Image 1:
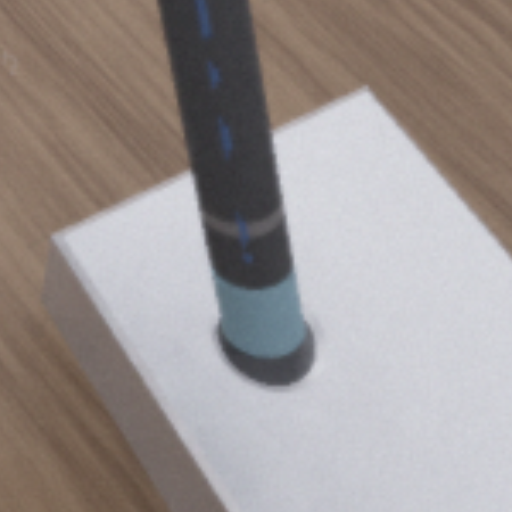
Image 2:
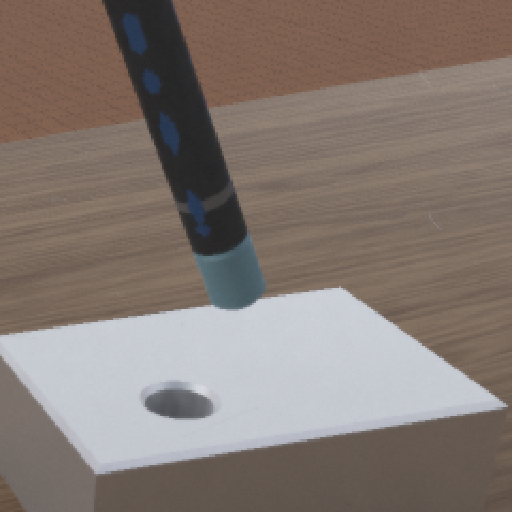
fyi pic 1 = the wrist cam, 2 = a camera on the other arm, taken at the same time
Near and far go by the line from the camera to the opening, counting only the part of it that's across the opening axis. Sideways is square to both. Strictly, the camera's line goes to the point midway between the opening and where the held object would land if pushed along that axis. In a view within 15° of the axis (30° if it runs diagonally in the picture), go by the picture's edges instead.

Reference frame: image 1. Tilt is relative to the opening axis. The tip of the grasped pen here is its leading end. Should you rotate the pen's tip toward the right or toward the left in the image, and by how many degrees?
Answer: Toward the left, 21°
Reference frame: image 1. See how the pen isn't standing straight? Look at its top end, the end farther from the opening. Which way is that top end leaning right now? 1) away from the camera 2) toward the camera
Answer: 1
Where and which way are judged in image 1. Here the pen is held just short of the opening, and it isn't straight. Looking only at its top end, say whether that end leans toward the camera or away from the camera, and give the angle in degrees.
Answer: Away from the camera, 13°
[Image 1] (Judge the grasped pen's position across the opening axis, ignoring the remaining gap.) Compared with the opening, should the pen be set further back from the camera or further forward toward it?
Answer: Further back
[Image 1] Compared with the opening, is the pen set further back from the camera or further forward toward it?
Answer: Further forward
